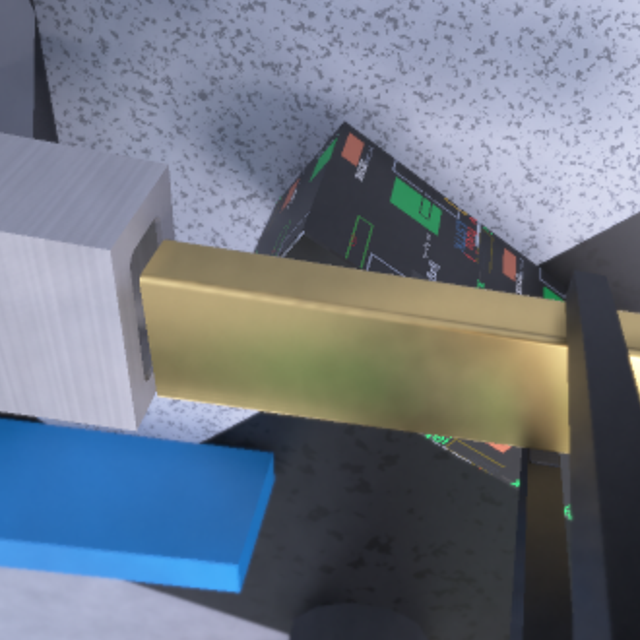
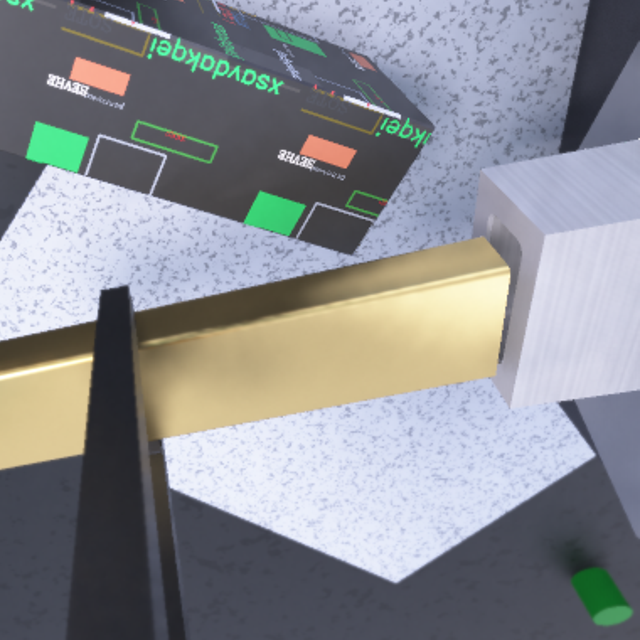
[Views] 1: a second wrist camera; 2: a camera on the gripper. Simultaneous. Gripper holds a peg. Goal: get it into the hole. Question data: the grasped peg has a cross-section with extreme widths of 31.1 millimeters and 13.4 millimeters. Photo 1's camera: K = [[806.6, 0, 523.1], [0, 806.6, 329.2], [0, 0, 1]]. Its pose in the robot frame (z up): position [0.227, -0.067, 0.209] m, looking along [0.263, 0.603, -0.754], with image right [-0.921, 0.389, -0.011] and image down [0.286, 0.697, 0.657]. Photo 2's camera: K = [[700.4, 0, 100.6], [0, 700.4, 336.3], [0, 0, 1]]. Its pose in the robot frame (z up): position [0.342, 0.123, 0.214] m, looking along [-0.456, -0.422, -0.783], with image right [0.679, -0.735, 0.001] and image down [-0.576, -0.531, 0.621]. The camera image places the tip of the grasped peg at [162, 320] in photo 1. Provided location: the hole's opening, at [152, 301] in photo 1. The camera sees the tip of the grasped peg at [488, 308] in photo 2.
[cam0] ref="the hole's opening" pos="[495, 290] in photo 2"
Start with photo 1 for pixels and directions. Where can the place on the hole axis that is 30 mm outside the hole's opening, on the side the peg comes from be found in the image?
[304, 326]
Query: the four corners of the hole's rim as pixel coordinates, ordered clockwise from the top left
[158, 215], [170, 335], [146, 381], [130, 258]
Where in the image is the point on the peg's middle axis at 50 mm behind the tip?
[417, 358]
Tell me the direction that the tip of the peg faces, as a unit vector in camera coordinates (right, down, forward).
[-0.98, -0.15, -0.09]
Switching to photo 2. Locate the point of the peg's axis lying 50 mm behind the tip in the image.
[260, 354]
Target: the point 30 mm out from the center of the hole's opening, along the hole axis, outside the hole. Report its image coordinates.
[358, 313]
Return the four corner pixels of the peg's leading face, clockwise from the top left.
[481, 233], [511, 268], [495, 379], [469, 341]
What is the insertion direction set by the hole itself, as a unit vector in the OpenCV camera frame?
[0.98, -0.17, -0.13]
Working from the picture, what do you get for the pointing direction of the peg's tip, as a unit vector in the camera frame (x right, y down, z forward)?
[0.97, -0.21, -0.14]
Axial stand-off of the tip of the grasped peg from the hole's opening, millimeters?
3.7 mm
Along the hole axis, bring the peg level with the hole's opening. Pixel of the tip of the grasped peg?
[506, 305]
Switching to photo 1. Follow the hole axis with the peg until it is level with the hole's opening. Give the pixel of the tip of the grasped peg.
[142, 317]
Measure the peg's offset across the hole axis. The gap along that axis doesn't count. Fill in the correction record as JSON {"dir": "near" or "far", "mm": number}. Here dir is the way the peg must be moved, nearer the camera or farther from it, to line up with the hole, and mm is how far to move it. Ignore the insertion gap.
{"dir": "far", "mm": 4.0}
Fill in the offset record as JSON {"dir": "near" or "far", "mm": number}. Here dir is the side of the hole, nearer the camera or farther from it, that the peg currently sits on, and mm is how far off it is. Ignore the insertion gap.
{"dir": "near", "mm": 4.0}
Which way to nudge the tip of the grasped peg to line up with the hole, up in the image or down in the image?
up
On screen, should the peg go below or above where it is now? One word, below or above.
above
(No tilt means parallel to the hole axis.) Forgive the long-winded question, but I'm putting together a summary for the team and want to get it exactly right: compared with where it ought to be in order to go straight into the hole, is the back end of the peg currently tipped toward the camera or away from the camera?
Toward
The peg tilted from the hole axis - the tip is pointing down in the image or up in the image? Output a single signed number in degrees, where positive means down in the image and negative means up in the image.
1
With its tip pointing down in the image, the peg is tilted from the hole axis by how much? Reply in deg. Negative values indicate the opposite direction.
1
